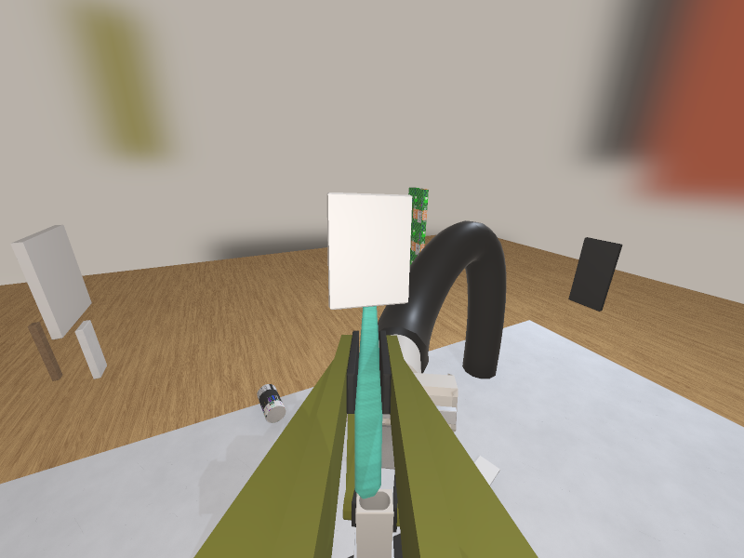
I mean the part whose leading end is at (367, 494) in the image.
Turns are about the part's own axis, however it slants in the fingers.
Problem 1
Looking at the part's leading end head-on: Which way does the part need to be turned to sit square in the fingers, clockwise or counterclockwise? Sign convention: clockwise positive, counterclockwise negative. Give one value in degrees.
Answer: -18

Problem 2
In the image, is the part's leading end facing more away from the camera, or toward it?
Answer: Away

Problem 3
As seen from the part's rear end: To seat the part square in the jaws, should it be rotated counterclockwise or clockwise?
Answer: Clockwise

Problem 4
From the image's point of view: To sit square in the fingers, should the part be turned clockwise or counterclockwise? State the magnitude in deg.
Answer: Clockwise, 18°

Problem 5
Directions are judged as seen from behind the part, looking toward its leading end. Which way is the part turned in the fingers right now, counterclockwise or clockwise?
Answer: Counterclockwise
